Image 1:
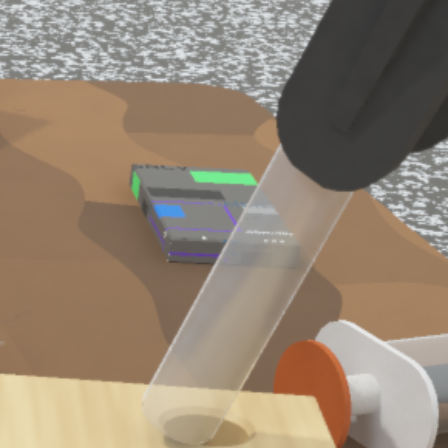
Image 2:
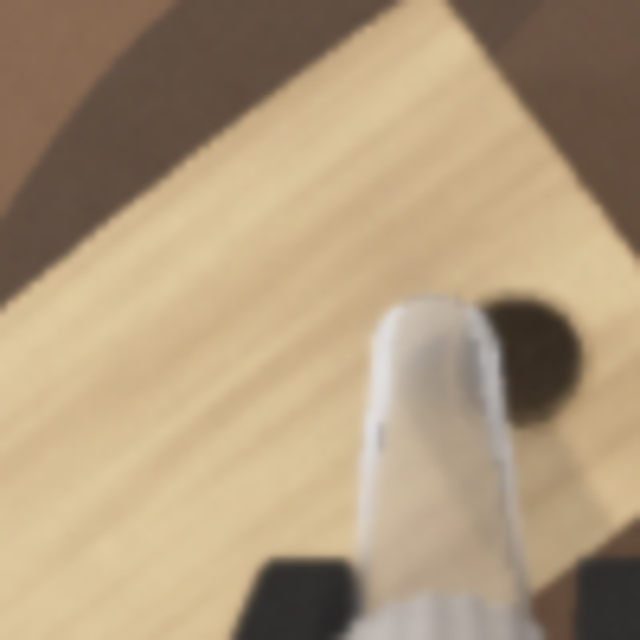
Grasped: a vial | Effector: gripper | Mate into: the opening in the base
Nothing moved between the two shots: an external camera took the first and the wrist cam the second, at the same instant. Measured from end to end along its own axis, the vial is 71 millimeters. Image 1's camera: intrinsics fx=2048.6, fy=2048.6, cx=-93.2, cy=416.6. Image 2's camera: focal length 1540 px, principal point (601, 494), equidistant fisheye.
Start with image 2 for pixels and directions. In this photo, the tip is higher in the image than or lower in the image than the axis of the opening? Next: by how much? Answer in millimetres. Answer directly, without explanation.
Higher, 1 mm
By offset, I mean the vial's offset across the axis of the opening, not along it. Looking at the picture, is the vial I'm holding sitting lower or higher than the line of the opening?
higher
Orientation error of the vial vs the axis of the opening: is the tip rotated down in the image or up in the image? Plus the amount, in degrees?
Up, 19°
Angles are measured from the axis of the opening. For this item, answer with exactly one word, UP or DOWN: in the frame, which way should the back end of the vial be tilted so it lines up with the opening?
UP
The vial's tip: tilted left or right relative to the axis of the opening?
Left
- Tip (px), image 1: (175, 421)
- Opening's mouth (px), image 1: (206, 425)
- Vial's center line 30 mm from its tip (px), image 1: (273, 245)
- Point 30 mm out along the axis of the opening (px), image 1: (235, 226)
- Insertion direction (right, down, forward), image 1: [-0.07, 0.91, 0.41]
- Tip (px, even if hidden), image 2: (434, 350)
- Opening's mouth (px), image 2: (519, 362)
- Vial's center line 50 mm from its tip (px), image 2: (442, 631)
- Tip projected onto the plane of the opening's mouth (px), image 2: (436, 350)
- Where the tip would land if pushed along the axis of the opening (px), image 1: (172, 439)
